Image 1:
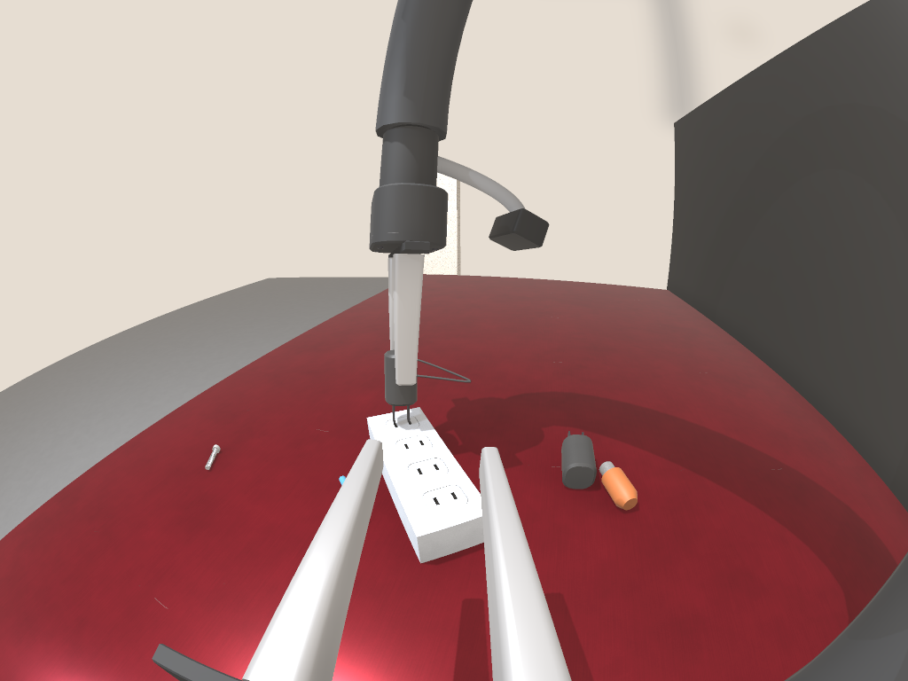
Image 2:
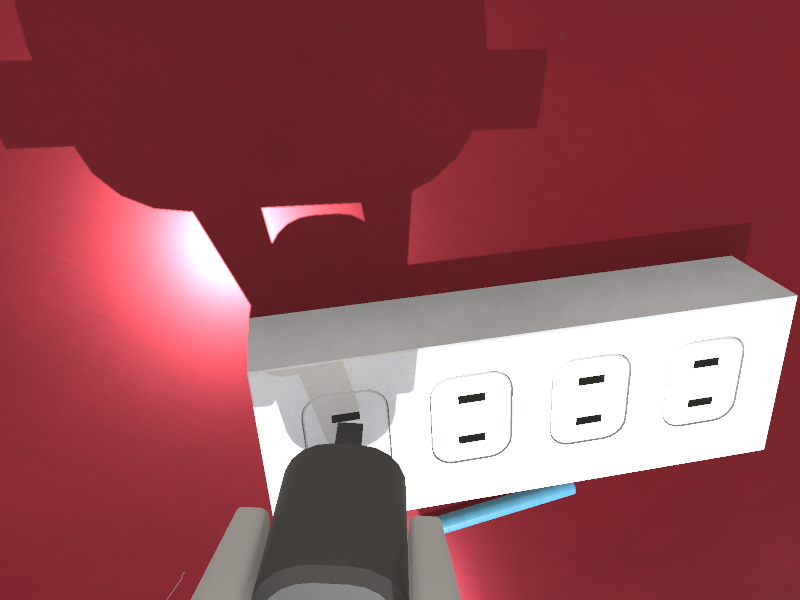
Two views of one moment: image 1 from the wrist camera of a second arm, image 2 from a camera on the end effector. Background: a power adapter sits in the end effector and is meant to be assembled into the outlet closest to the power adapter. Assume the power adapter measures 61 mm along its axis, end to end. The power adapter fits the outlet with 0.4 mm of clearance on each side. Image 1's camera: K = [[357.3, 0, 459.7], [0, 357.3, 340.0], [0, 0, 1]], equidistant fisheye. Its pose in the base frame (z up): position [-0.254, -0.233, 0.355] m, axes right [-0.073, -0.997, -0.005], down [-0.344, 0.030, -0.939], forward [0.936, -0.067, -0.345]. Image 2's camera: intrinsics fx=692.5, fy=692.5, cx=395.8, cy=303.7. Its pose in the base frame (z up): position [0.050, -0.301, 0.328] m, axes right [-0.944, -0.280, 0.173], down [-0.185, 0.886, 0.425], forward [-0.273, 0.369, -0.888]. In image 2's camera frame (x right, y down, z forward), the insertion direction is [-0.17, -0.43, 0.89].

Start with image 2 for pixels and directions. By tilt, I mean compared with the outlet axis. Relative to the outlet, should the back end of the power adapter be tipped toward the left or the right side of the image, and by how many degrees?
Toward the right side, 9 degrees
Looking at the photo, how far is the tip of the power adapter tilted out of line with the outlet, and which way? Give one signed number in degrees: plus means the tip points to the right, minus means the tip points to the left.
9°
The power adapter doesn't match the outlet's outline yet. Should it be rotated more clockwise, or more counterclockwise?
It should be rotated more counterclockwise.
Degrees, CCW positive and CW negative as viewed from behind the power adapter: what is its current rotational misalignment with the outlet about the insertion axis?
-8°
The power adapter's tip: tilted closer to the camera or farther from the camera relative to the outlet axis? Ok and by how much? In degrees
7° farther
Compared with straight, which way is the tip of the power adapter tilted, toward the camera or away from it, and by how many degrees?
Away from the camera, 7°
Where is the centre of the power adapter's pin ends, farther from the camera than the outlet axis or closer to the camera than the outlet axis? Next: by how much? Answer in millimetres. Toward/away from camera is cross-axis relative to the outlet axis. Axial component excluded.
1.1 mm farther
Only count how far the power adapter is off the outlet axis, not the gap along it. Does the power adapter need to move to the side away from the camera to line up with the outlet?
No
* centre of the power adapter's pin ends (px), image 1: (401, 421)
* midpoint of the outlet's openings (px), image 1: (402, 423)
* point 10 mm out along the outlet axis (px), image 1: (401, 414)
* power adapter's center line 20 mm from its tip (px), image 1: (400, 400)
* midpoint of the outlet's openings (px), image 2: (348, 437)
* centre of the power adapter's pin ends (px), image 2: (349, 446)
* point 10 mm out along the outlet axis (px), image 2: (352, 462)
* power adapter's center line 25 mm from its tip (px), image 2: (342, 507)
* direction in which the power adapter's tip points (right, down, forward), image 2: [0.00, -0.34, 0.94]
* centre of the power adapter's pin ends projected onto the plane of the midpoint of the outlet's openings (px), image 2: (348, 441)
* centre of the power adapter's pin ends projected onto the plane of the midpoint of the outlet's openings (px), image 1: (401, 424)
